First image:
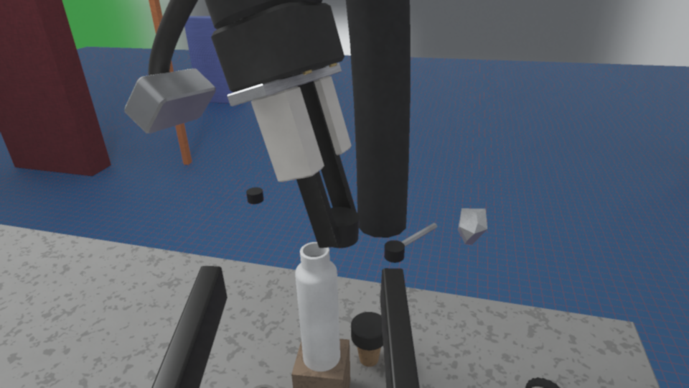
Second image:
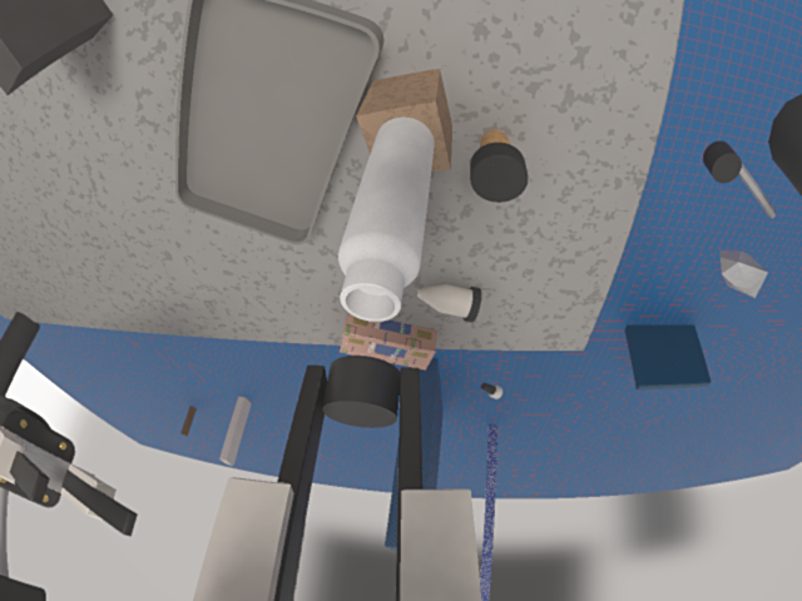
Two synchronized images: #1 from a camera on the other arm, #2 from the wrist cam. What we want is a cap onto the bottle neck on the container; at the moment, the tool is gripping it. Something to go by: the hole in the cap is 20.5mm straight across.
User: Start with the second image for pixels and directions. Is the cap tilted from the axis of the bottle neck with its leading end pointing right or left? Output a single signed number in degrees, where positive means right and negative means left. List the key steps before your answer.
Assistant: Leading end at (365, 372)
10 mm back along its center line: (361, 398)
If it were straight, that would be at (360, 398)
The difference has a component of 1.3 px right
At about 3.04 px/mm, that's 1.3 / 3.04 = 0.4 mm
Its tail end leans asin(0.4 / 10) = 2° that way, so its leading end points left
Answer: -2

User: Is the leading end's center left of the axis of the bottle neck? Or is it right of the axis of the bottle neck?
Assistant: Right

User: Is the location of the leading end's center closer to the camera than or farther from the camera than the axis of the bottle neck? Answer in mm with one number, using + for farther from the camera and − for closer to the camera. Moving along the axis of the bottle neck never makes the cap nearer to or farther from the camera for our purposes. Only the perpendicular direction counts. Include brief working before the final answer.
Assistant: The second image: leading end at (365, 372), bottle neck at (370, 304)
The first image: leading end at (339, 237), bottle neck at (314, 250)
Let g be the gap along the axis, d the offset away from the second image's camera, and s the offset to the right in the second image
s ≈ 2.8 mm
In the second image it looks 22.9 mm out along the axis: 0.81 g + 0.59 d - 0.01 s = 22.9
In the first image it looks 6.7 mm out along the axis: 0.81 g - 0.35 d + 0.46 s = 6.7
Solving: g = 14.7 mm, d = 18.6 mm
Answer: 18.6

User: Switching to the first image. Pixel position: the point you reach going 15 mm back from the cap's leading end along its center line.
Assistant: (340, 217)

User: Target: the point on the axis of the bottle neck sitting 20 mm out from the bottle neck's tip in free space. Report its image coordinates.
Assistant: (313, 225)

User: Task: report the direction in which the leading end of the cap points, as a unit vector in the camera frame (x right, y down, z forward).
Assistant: [-0.02, 0.89, 0.46]

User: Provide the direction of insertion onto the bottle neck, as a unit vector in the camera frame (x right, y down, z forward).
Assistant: [0.02, 0.88, 0.48]

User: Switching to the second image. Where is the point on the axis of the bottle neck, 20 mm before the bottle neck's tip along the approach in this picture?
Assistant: (359, 357)

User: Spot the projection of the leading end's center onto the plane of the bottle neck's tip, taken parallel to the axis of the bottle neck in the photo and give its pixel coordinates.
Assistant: (372, 336)

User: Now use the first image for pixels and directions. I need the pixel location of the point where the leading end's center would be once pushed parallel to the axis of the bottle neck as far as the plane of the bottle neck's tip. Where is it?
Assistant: (340, 256)
